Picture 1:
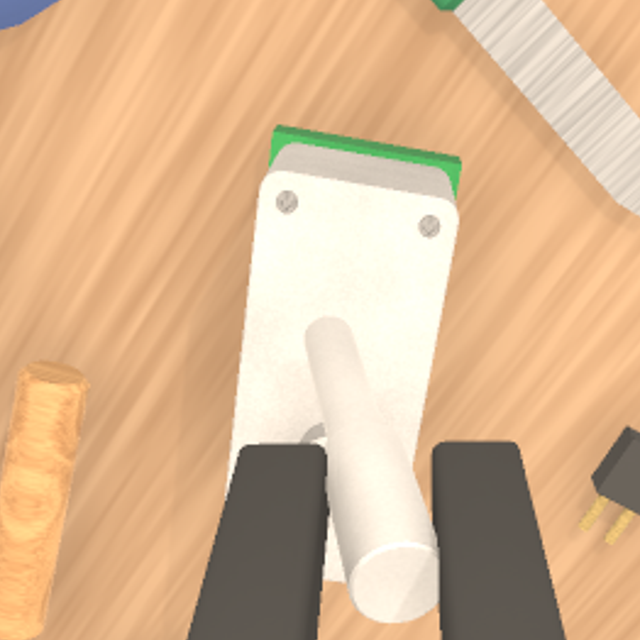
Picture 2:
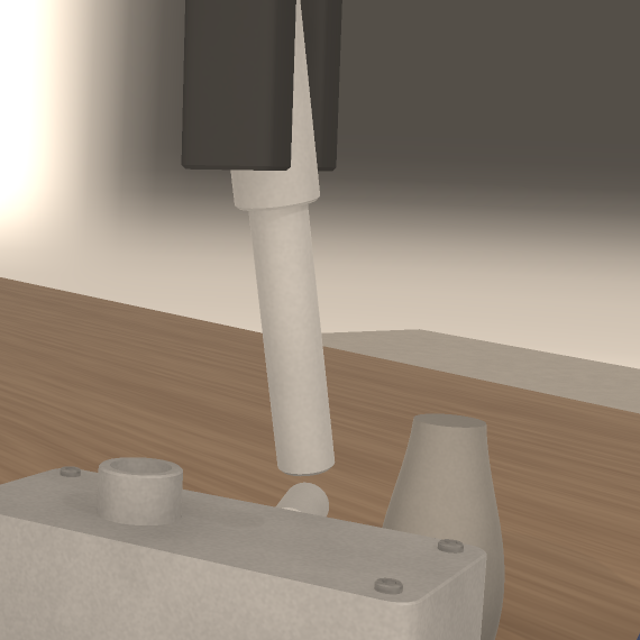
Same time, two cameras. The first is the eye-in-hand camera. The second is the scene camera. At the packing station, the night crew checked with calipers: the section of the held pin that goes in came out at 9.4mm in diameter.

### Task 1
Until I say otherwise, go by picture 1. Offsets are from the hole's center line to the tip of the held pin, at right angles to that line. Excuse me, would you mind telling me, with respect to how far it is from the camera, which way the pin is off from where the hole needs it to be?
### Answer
Too near the camera

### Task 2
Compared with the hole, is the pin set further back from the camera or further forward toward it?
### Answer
Further forward

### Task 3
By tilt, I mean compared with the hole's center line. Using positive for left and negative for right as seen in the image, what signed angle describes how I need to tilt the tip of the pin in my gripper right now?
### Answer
-11°

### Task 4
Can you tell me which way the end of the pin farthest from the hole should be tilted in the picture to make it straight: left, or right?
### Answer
Left

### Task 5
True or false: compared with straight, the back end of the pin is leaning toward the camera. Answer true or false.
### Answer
false

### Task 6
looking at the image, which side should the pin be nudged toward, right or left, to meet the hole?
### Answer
right

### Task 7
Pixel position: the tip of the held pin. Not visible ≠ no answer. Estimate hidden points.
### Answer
(328, 337)

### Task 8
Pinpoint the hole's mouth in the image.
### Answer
(331, 470)

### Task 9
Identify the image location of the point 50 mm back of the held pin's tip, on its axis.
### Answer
(367, 476)

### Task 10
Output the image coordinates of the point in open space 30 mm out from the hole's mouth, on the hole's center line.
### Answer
(323, 541)

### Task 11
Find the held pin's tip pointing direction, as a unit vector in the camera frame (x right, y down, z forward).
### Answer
[-0.18, -0.53, 0.83]

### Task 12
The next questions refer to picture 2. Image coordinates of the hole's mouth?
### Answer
(140, 466)

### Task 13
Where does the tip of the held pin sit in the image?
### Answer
(306, 467)

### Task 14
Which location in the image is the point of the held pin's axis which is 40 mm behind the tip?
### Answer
(280, 231)

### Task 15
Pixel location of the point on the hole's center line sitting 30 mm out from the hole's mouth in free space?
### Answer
(148, 295)

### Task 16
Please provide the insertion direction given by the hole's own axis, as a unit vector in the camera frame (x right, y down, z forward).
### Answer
[-0.04, 0.99, 0.11]

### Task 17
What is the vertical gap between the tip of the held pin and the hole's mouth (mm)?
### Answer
4 mm

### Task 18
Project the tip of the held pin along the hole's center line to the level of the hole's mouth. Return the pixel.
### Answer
(305, 489)

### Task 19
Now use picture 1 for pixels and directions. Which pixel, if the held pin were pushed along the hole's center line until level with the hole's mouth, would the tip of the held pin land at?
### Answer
(329, 331)
